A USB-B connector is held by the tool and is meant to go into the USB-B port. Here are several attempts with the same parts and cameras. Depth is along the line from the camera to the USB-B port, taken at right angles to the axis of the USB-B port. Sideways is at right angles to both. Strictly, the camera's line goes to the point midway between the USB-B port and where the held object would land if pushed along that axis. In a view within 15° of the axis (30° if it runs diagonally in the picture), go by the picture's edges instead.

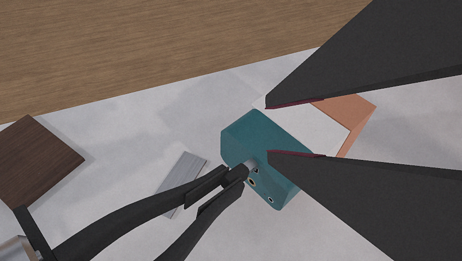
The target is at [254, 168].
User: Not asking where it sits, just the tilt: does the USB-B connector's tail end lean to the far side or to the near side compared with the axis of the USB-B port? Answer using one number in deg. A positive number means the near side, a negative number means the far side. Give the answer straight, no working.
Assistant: 12.9

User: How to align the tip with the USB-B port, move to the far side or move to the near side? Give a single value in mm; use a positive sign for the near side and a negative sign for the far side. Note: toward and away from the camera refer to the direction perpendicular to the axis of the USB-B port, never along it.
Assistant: -7.1

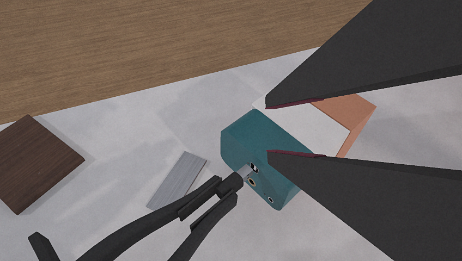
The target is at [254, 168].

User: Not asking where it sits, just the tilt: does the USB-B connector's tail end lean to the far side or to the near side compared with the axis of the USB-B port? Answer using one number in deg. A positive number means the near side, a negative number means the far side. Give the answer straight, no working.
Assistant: 0.0

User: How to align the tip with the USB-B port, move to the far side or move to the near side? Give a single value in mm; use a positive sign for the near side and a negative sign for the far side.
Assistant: -4.2

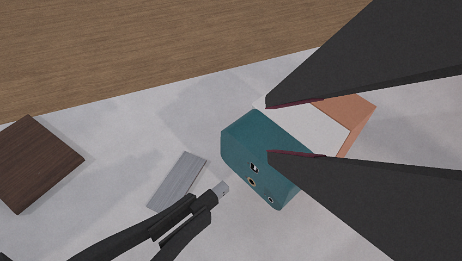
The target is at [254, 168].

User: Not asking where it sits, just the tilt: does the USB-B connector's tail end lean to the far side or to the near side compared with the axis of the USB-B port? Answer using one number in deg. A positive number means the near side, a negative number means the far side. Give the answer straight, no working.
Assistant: -0.6

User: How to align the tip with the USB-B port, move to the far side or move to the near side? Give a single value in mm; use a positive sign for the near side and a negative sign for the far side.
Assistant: 1.1

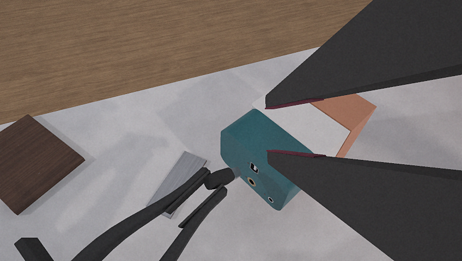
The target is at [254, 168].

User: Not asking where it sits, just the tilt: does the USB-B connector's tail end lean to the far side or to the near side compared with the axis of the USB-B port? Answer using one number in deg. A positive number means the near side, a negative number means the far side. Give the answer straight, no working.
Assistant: 32.5

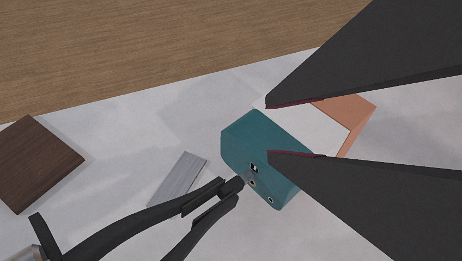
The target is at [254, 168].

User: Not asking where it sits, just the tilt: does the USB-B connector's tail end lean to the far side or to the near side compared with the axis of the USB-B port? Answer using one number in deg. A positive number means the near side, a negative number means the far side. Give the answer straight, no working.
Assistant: 7.8

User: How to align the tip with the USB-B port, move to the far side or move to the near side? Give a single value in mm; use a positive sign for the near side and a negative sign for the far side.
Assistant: 7.9

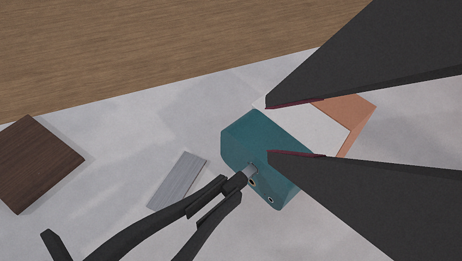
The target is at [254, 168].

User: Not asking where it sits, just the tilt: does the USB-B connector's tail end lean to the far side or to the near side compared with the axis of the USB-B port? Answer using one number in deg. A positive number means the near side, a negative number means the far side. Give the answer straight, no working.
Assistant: 0.0

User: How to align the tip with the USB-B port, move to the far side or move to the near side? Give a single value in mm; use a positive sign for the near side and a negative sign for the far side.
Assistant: 0.0

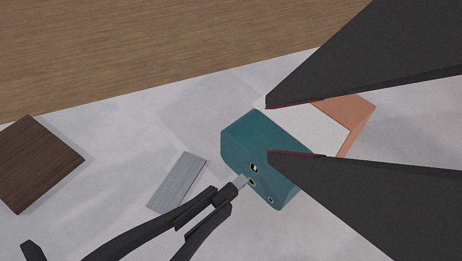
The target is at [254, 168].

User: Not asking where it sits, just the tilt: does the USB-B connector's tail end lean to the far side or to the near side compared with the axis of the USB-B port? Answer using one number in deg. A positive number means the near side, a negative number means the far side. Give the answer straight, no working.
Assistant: -3.1

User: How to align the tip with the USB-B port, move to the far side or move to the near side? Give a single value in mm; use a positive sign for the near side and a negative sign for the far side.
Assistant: -0.4

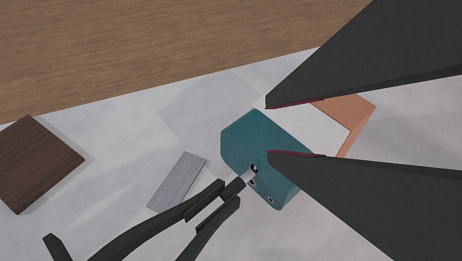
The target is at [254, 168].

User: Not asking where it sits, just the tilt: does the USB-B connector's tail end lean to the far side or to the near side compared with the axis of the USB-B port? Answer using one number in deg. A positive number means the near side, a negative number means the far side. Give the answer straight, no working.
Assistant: -5.3

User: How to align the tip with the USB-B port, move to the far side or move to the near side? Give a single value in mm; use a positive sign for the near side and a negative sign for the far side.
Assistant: 4.2
